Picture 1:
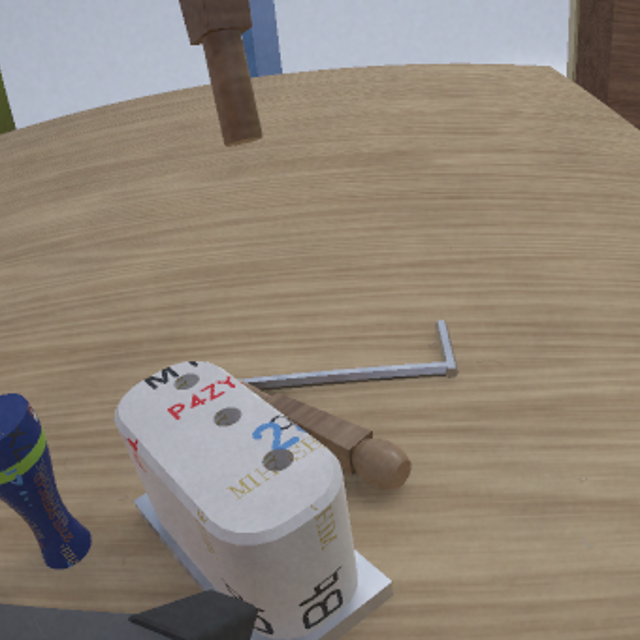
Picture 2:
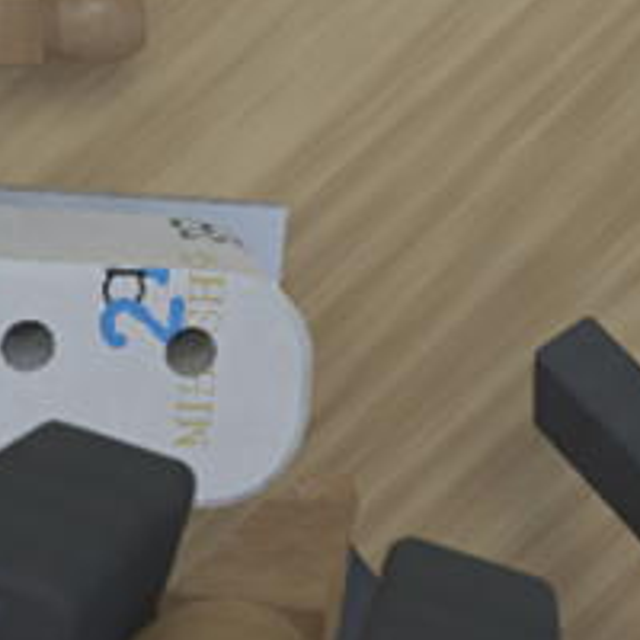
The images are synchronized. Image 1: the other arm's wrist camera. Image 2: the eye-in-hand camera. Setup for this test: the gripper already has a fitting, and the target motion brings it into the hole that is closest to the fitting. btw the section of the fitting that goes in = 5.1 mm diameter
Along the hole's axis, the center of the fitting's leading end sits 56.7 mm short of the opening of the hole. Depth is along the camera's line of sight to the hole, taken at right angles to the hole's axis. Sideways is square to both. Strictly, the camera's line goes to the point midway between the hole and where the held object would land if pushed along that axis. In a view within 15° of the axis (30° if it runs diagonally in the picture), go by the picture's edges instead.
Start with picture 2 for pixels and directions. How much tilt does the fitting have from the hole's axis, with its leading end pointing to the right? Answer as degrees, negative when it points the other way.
12
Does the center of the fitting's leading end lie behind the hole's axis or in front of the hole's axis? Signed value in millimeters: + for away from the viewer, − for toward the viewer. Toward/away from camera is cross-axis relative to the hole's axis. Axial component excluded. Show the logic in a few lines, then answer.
Picture 2: leading end at (327, 499), hole at (190, 352)
Picture 1: leading end at (243, 141), hole at (277, 459)
Let g be the gap along the axis, d the offset away from picture 2's camera, and s the offset to the right in picture 2
s ≈ 4.1 mm
In picture 2 it looks 15.5 mm out along the axis: 0.3 g + 0.95 d - 0.03 s = 15.5
In picture 1 it looks 41.3 mm out along the axis: 0.74 g - 0.59 d - 0.33 s = 41.3
Solving: g = 56.5 mm, d = -1.4 mm
Final answer: -1.4
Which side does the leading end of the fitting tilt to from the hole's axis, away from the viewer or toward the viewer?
Away
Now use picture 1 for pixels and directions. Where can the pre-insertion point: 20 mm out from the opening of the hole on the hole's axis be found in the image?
(256, 370)
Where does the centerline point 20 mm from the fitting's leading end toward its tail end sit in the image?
(214, 5)
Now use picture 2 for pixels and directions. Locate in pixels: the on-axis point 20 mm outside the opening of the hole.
(219, 405)
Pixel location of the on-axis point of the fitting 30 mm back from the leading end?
(279, 596)
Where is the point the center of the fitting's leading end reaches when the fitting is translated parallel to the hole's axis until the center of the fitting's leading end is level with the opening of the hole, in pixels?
(216, 321)
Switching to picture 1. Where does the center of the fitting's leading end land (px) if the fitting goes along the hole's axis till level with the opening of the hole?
(301, 456)
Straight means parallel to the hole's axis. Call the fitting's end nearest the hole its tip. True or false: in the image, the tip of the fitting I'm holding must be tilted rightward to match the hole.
False
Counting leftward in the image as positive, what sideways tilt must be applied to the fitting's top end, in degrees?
-3°
